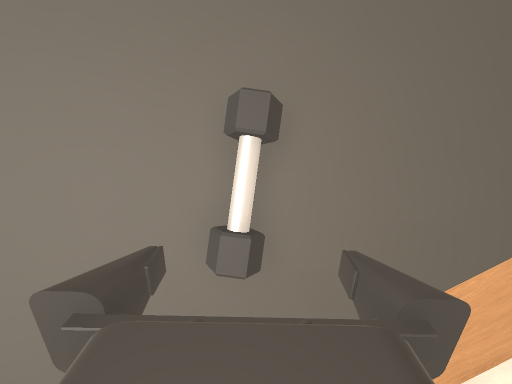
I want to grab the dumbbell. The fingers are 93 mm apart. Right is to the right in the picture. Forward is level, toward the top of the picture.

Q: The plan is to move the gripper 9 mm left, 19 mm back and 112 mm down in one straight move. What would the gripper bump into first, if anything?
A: Nothing

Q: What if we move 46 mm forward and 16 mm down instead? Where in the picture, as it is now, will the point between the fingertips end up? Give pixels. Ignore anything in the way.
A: [252, 176]

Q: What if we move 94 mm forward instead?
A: [252, 83]

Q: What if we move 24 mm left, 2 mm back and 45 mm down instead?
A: [220, 245]

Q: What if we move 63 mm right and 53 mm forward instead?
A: [371, 161]

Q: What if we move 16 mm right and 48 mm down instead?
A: [274, 241]

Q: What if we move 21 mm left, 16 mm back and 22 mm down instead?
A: [218, 275]

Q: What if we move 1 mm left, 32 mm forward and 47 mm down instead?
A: [252, 197]

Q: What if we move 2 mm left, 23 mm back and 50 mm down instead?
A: [249, 271]
